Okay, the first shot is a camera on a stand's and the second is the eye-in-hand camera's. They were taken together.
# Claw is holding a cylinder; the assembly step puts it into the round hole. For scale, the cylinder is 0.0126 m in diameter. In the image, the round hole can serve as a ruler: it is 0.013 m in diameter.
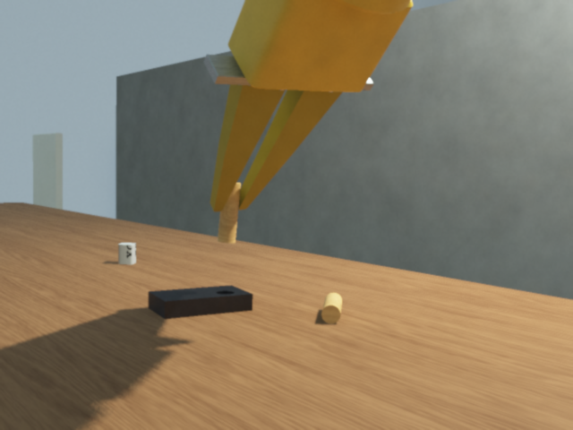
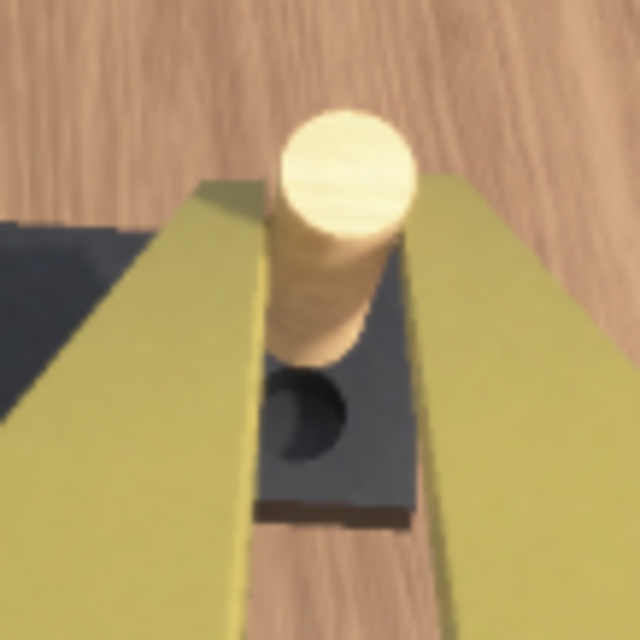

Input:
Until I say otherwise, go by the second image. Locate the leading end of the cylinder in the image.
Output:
(307, 313)

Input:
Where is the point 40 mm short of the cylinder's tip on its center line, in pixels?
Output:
(345, 182)

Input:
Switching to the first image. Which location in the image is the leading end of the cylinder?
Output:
(226, 241)

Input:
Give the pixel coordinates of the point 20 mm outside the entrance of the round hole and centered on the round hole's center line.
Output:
(225, 264)

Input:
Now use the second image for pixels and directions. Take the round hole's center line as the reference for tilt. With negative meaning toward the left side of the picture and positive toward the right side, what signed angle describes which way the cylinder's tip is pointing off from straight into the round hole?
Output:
-4°

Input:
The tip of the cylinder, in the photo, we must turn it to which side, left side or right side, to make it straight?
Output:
right

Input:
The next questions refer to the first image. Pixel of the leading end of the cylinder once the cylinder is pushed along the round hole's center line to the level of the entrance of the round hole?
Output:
(225, 292)

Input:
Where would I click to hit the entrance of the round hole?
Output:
(225, 292)

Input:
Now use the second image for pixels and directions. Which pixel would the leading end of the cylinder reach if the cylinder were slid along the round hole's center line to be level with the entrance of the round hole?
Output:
(298, 412)

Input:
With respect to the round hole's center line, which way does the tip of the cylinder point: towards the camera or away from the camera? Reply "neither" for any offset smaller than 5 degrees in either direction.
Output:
neither

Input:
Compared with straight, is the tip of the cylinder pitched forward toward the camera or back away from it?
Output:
The tip is pitched back away from the camera.

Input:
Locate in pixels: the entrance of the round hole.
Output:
(297, 413)

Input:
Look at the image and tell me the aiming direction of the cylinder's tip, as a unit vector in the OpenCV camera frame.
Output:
[-0.10, 0.49, 0.87]

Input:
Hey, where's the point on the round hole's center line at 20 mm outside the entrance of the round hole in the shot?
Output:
(301, 362)

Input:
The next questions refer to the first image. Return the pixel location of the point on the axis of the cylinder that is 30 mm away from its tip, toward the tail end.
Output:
(230, 199)

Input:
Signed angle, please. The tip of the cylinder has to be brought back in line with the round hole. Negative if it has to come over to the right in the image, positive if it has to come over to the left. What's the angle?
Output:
-4°
